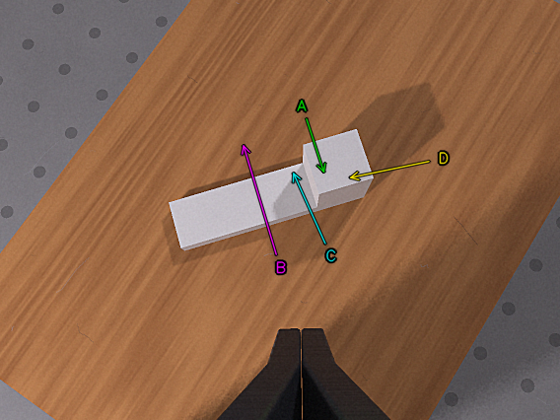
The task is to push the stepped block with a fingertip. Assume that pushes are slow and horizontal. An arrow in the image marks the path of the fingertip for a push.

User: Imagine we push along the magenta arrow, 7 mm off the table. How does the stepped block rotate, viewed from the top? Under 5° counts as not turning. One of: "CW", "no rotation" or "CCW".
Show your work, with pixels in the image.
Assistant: The push goes from (276, 254) to (243, 145).
In the image, it goes mostly up.
The center of mass is at (296, 187).
The push's line passes left of the center of mass.
Pushing up, left of the center of mass, turns it clockwise.
Answer: CW
